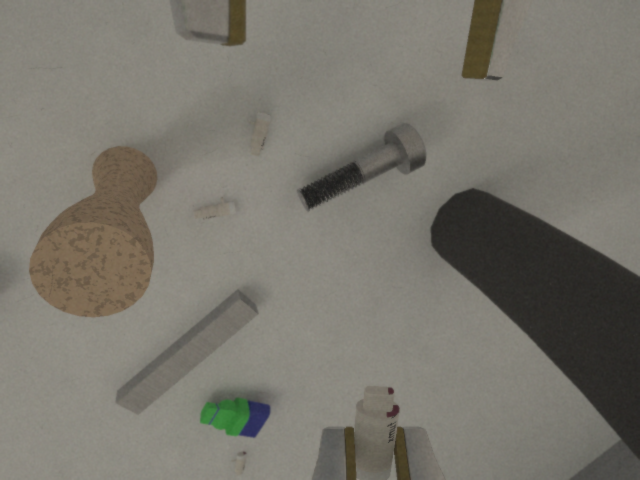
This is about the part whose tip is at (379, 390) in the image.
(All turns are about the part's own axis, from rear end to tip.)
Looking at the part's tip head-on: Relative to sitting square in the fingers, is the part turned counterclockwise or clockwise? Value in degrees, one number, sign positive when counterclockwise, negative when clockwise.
-4.2
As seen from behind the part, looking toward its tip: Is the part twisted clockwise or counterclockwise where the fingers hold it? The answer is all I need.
counterclockwise
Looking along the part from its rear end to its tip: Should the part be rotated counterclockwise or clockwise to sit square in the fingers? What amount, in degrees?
clockwise, 4.2 deg
